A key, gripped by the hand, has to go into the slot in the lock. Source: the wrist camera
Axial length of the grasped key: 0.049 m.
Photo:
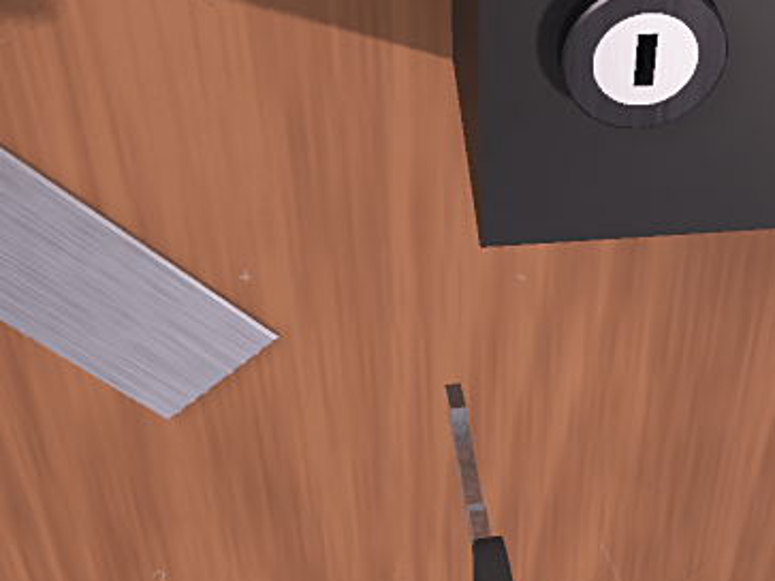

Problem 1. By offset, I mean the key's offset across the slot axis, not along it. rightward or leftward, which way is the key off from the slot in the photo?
leftward

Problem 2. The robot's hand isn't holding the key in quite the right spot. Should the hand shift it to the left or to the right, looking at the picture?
It should shift it to the right.

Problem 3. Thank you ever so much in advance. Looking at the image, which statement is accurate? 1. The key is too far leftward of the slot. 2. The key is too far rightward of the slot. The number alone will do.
1

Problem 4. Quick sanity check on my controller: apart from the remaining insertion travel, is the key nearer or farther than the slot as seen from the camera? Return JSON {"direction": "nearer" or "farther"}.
{"direction": "farther"}

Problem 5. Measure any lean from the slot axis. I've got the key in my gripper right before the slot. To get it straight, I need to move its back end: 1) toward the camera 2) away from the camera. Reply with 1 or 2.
1

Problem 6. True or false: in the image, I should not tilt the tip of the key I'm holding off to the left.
True
